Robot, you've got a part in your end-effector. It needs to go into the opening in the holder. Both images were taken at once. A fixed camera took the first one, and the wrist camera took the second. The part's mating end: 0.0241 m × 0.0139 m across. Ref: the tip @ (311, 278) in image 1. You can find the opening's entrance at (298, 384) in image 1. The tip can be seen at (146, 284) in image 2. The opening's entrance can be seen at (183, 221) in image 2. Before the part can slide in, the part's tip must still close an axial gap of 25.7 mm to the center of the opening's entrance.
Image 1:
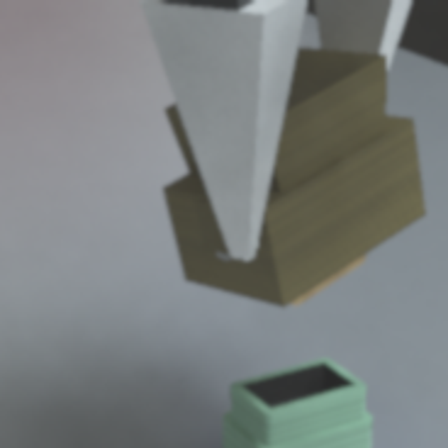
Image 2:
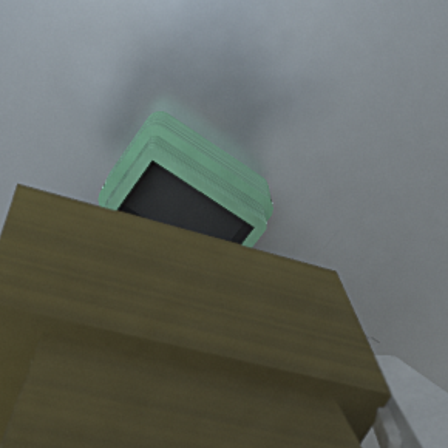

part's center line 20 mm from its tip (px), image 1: (296, 199)
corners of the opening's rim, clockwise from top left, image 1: (240, 385), (324, 362), (356, 384), (270, 409)
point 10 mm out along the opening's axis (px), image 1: (299, 347)
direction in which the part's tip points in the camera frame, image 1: [0.23, 0.78, 0.59]
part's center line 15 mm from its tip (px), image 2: (148, 354)
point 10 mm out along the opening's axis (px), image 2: (180, 244)
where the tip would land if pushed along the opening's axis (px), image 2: (160, 218)
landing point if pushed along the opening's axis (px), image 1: (307, 377)
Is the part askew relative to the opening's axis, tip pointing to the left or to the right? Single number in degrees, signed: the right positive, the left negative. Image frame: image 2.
-8
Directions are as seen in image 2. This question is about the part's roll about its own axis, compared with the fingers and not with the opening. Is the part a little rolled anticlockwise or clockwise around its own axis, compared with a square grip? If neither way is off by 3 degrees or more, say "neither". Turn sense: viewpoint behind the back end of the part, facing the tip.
clockwise
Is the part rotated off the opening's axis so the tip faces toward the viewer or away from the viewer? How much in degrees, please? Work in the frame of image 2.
toward, 8 degrees
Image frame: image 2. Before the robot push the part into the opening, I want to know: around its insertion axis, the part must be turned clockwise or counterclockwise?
Clockwise
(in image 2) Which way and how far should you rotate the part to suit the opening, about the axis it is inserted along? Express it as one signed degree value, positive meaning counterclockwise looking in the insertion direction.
-14°
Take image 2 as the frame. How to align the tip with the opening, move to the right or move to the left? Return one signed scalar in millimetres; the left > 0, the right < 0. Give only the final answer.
-4.7
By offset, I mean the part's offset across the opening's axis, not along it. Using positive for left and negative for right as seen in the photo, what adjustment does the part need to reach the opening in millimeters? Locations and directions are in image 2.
-4.7 mm
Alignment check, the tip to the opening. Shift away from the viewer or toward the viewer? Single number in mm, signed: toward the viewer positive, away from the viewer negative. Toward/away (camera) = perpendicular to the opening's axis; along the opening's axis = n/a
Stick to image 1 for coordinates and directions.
4.1
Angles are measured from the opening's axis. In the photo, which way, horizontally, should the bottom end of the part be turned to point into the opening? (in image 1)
Left
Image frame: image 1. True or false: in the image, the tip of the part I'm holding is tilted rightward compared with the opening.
True
